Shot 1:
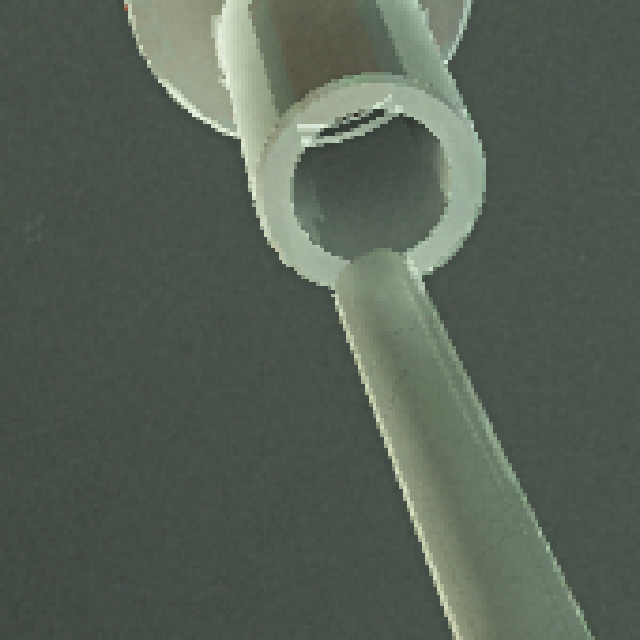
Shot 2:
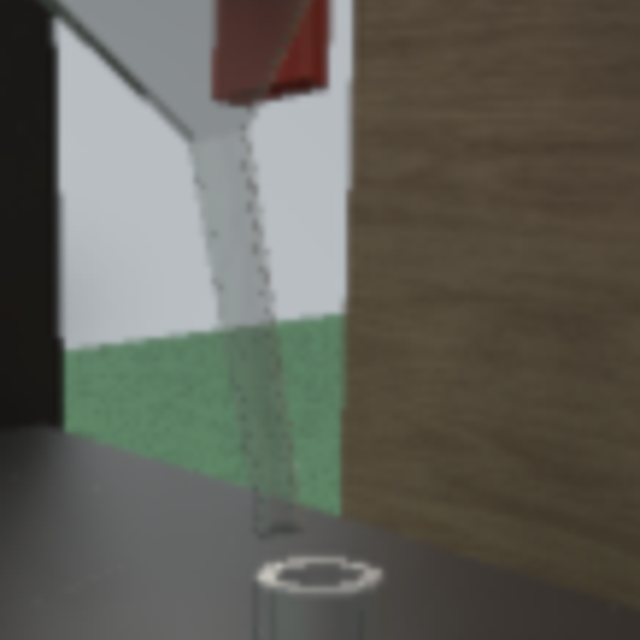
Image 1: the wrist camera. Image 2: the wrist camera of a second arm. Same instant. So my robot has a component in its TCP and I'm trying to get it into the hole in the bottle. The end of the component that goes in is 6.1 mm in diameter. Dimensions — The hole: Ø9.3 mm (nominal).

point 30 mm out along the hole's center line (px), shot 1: (445, 402)
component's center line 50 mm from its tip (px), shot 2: (205, 52)
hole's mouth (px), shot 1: (372, 186)
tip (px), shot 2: (280, 534)
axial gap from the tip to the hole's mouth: 3.7 mm

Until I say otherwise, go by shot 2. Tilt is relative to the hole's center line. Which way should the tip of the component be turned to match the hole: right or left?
Left

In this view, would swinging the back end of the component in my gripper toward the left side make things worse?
Yes
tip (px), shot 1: (376, 288)
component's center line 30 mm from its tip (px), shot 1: (506, 599)
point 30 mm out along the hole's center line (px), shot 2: (326, 286)
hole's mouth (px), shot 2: (319, 574)
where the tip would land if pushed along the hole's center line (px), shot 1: (369, 264)
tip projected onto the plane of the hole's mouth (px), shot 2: (280, 568)

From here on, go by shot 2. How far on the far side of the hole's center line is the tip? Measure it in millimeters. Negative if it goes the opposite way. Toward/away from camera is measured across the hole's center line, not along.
2.5
